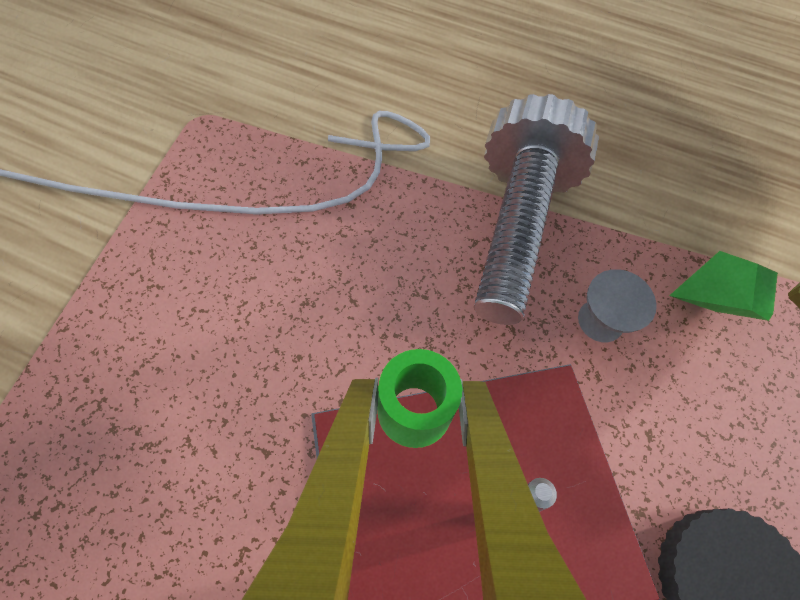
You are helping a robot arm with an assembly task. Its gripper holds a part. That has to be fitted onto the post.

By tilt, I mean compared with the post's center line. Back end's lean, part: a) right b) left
a
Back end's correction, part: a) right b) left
b
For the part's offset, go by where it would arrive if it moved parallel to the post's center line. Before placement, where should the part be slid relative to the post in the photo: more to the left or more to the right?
It should be slid more to the right.
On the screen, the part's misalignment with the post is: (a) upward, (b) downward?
(a) upward
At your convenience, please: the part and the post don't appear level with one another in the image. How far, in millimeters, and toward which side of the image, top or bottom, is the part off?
Toward the top, 19 mm
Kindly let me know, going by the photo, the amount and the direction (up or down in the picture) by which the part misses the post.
Up, 19 mm
